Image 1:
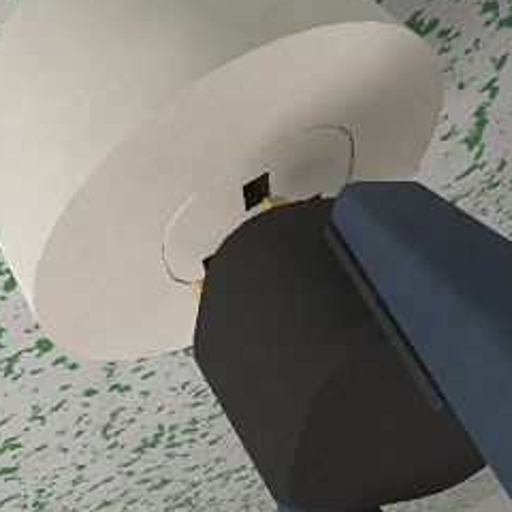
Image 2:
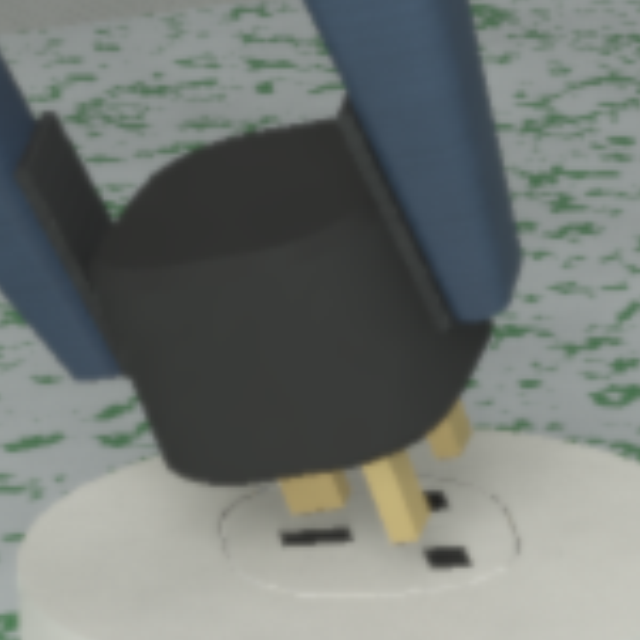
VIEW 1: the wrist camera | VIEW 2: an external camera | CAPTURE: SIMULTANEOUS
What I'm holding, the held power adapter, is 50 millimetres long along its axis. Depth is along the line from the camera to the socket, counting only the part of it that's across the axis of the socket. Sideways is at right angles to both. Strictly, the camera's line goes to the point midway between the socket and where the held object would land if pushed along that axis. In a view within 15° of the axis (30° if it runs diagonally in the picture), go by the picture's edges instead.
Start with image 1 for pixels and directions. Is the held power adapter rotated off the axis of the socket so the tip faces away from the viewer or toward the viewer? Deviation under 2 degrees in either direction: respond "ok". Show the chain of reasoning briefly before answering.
If it were straight, the held power adapter would be seen about 64° from end-on
It's seen about 46° from end-on
Its back end leans 64 - 46 = 18° toward the viewer, so its tip points away from the viewer
So: Away
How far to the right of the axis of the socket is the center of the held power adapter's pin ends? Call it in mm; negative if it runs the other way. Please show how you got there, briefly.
Tip at (262, 241), socket at (259, 210)
Gap along the axis ≈ 6.7 mm
Pushed straight in, it lands at (244, 219)
Its miss has a component of 17.2 px to the left
Scale that way ≈ 4.78 px/mm
Offset = 17.2 / 4.78 = 3.6 mm
So: -3.6
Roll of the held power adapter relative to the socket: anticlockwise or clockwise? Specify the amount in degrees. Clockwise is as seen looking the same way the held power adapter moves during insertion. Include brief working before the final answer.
Across its tip, its midline runs from (198, 249) to (323, 234)
Matched to the socket, that would run from (201, 272) to (324, 211)
So it's rolled about 25° clockwise
So: 25 degrees clockwise
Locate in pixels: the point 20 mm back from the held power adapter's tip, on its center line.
(312, 302)
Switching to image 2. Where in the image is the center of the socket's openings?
(369, 533)
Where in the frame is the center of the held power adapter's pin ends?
(371, 498)
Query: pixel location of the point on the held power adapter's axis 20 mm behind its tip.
(325, 377)
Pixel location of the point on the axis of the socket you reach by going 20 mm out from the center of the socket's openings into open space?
(367, 400)
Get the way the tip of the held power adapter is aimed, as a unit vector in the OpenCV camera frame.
[0.25, 0.86, 0.45]
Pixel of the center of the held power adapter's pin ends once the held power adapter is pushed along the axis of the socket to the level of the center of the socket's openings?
(372, 543)
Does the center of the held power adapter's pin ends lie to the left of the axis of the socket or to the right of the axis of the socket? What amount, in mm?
0.4 mm right
